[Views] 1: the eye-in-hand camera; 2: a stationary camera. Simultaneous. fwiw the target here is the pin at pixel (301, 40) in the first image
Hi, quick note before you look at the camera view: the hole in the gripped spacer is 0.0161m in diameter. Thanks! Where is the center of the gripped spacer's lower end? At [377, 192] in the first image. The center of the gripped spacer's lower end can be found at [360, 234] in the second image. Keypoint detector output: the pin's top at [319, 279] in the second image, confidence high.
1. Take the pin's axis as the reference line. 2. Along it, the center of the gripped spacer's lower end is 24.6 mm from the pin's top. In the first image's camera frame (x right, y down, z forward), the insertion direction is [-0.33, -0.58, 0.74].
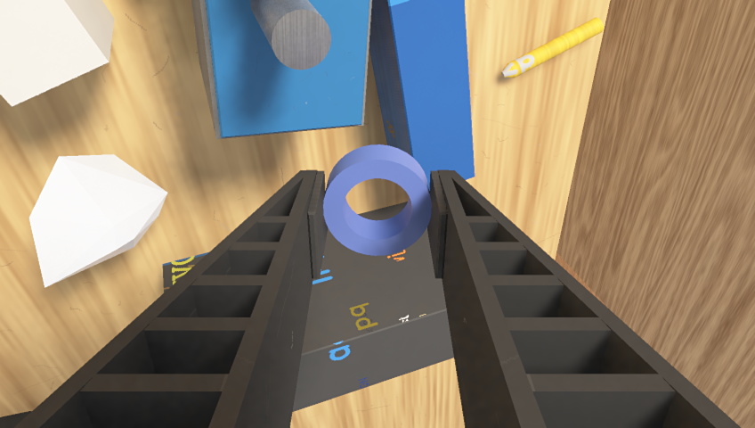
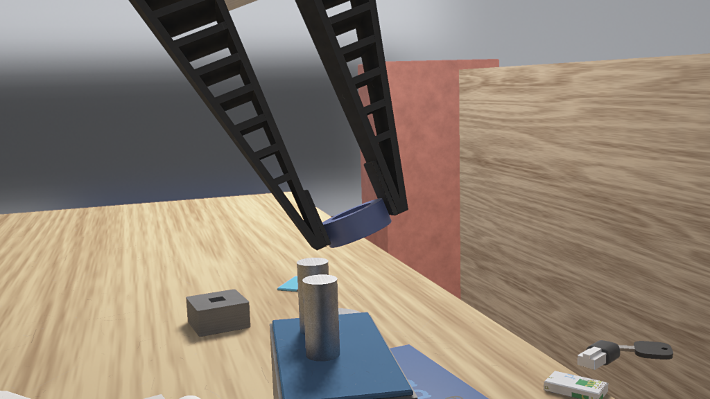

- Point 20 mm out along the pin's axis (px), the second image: [317, 232]
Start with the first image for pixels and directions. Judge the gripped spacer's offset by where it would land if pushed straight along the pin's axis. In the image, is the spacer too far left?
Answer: No
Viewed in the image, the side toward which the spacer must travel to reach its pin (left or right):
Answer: Left
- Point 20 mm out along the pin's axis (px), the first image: [323, 72]
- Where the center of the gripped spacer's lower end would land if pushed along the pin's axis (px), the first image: [348, 143]
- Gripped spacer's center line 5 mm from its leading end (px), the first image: [377, 201]
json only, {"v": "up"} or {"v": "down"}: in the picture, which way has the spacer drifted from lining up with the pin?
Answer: {"v": "down"}
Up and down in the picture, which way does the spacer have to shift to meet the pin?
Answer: Up
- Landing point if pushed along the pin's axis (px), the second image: [362, 298]
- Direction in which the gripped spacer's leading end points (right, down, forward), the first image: [0.00, -0.48, 0.88]
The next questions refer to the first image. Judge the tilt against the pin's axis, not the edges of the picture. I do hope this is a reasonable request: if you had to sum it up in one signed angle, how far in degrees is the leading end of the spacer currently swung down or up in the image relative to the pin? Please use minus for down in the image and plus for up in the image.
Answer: -9°
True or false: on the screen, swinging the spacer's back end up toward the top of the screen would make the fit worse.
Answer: True
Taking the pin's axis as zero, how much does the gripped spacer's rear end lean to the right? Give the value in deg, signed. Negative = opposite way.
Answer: -19
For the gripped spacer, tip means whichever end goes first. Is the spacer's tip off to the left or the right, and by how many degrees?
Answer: The right, 19°
